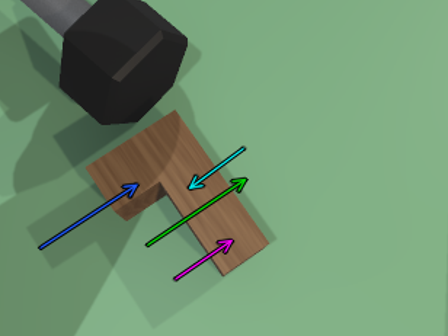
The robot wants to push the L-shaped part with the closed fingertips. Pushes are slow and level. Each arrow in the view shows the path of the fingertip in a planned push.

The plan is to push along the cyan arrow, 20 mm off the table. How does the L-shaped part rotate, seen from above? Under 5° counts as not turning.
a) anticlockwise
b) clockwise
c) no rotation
c
